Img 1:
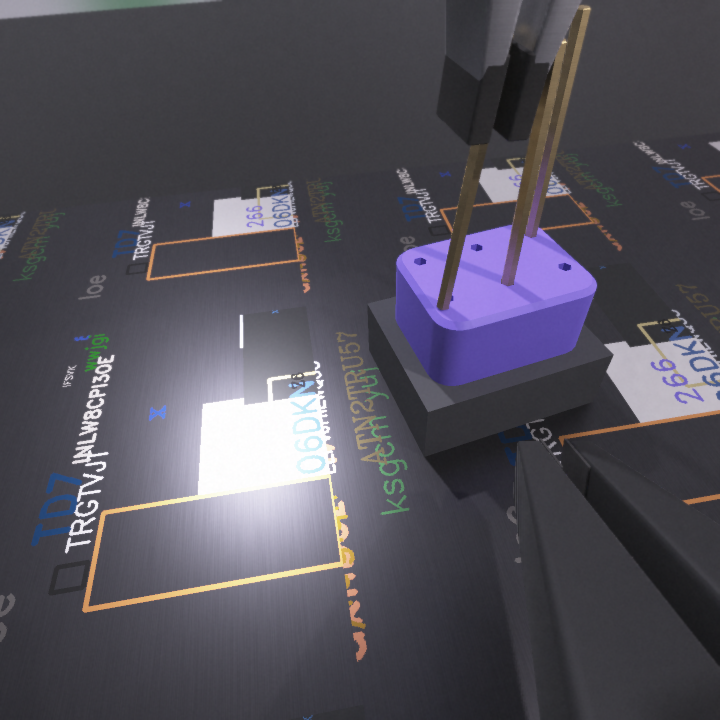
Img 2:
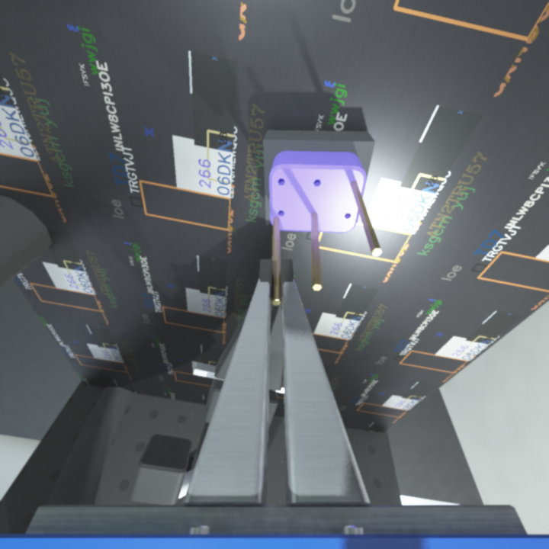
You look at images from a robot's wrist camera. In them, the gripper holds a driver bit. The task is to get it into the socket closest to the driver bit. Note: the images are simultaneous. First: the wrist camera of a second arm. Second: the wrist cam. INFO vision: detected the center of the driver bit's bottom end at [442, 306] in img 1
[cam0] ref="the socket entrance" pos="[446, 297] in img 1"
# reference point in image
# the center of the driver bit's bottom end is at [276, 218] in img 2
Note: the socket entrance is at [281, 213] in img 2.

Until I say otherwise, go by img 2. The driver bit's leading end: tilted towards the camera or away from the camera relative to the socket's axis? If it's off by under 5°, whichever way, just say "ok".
ok

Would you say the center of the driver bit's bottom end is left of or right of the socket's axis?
Left

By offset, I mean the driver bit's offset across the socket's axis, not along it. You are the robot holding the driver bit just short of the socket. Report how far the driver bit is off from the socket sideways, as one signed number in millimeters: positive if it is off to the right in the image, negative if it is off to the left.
-2.9 mm

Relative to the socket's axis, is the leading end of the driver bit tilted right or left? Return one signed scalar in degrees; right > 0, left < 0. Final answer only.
-5

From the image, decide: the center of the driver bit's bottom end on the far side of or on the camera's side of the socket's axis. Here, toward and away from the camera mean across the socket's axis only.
Far side

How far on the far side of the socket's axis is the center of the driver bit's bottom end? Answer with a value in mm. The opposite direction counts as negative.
4.4
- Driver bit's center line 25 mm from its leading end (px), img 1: [456, 244]
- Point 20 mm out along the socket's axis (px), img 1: [452, 249]
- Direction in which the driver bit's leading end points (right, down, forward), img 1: [-0.06, 0.69, 0.73]
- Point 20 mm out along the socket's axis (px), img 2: [279, 227]
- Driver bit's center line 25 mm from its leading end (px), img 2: [276, 237]
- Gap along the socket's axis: 0.3 mm
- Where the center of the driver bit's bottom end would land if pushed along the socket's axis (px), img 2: [276, 218]
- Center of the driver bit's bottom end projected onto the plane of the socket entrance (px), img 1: [442, 307]
